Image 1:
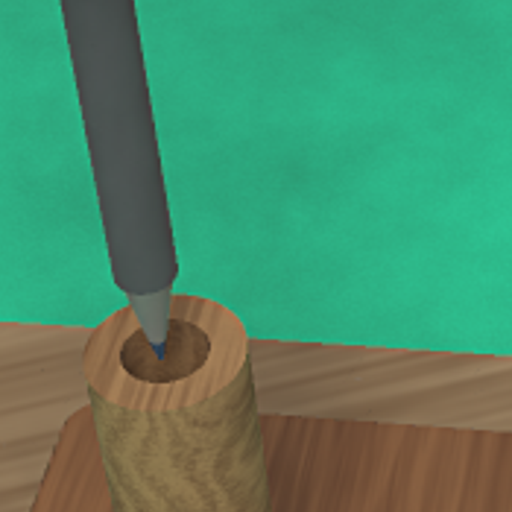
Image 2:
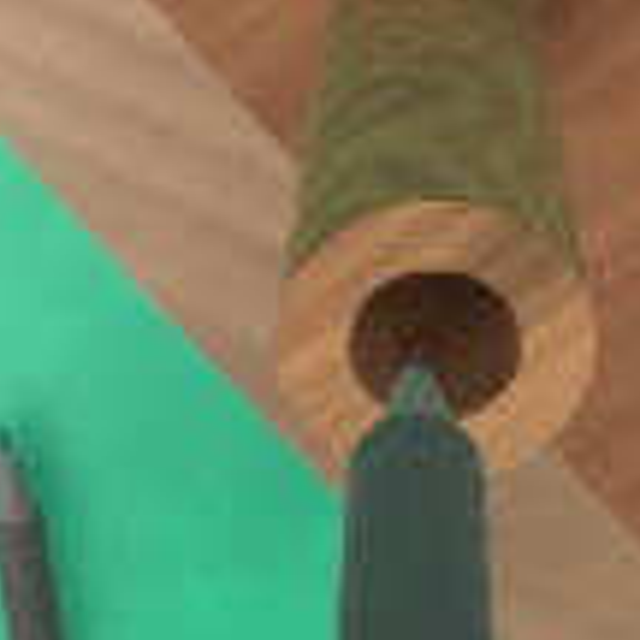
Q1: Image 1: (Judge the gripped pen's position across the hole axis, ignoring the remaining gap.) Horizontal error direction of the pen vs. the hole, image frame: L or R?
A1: L
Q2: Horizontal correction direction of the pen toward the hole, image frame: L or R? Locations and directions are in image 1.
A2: R
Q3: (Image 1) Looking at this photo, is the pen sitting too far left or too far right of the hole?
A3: It's sitting too far left.
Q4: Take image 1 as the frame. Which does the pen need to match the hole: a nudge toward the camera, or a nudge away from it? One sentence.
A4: It needs a nudge away from the camera.
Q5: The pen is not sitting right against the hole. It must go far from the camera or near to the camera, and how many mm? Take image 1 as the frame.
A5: Far from the camera, by 1 mm.
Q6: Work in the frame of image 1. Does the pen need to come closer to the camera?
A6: No.
